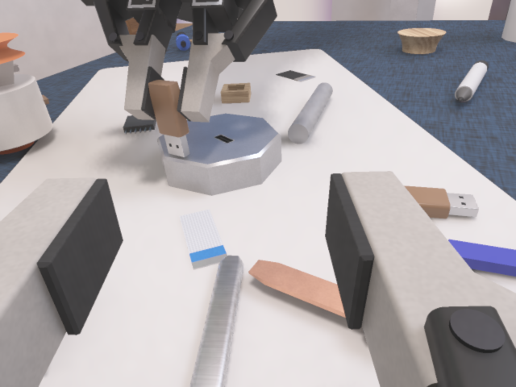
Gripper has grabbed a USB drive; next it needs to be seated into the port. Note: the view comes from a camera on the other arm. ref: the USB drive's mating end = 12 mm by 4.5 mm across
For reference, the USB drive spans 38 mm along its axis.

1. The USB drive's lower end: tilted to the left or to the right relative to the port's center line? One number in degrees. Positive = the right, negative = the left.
+2.1
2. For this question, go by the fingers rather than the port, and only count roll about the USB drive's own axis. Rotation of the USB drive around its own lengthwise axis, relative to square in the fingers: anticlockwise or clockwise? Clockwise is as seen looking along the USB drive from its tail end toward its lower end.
clockwise
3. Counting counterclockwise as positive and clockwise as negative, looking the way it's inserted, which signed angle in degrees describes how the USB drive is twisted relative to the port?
13.6°
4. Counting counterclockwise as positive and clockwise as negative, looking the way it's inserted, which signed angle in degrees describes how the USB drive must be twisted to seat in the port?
-13.6°
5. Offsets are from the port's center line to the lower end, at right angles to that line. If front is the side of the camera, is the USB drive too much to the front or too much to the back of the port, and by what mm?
Too much to the front, 12.8 mm.
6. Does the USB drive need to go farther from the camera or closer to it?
Farther from the camera, by 12.8 mm.
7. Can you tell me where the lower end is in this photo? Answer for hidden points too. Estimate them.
(179, 154)
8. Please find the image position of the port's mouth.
(223, 138)
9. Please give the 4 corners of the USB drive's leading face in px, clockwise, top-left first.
(168, 153), (174, 150), (190, 154), (184, 157)
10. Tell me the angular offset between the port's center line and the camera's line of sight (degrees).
66.0°
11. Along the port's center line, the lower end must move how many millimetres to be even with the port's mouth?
0.4 mm
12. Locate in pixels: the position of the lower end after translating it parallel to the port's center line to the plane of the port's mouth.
(179, 154)
